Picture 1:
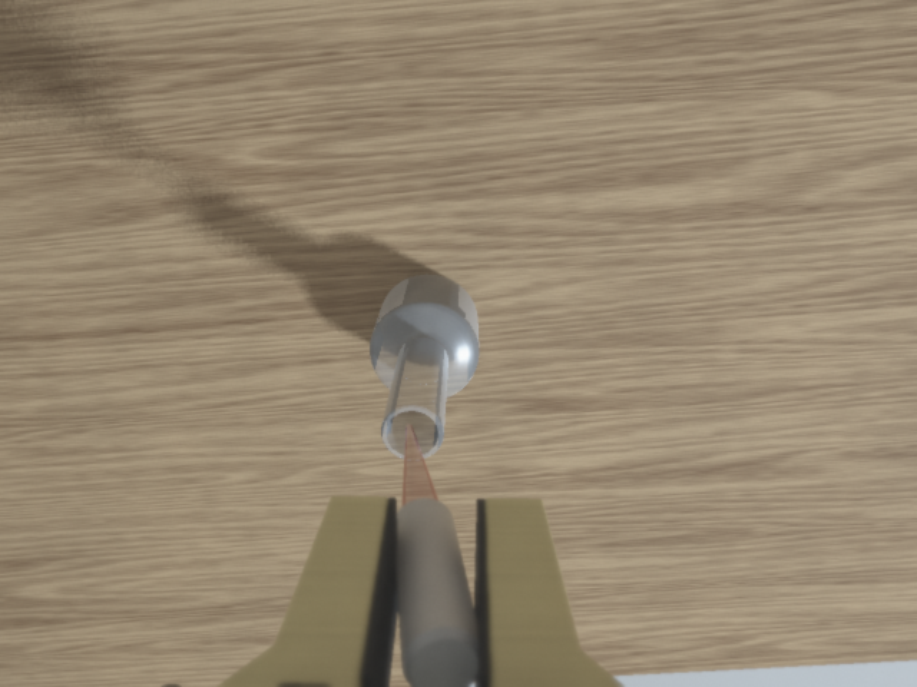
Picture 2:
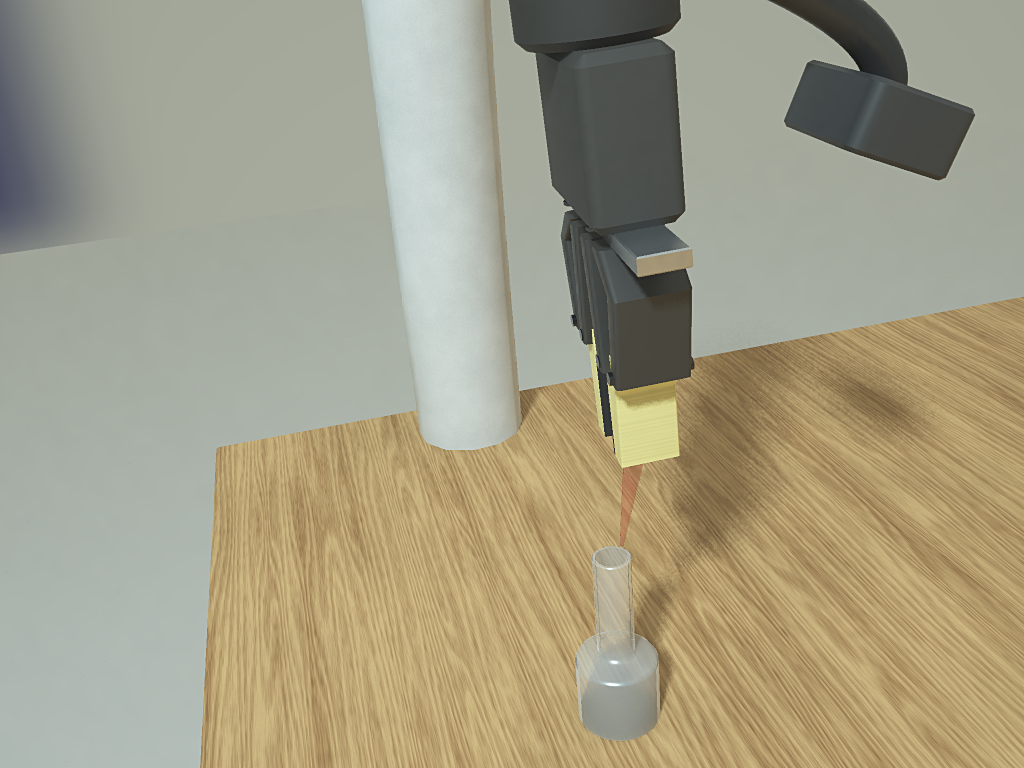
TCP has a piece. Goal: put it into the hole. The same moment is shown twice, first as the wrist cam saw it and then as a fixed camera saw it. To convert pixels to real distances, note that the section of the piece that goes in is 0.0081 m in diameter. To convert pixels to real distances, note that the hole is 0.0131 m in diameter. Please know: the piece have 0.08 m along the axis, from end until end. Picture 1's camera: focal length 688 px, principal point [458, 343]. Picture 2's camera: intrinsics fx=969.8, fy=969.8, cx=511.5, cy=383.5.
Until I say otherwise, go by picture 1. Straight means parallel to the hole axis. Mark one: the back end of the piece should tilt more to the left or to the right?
left
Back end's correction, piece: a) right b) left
b
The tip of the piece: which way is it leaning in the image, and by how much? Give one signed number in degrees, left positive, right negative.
7°
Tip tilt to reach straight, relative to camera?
8° toward the camera.
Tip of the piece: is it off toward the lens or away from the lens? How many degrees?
Away from the lens, 8°
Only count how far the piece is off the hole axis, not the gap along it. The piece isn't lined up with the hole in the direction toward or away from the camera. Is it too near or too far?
Too near
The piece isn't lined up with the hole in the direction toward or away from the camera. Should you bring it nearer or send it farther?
Farther
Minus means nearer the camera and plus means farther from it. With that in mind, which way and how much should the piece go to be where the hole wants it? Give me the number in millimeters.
+4.3 mm
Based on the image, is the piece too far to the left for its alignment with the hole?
Yes
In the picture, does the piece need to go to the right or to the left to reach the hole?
It needs to go to the right.
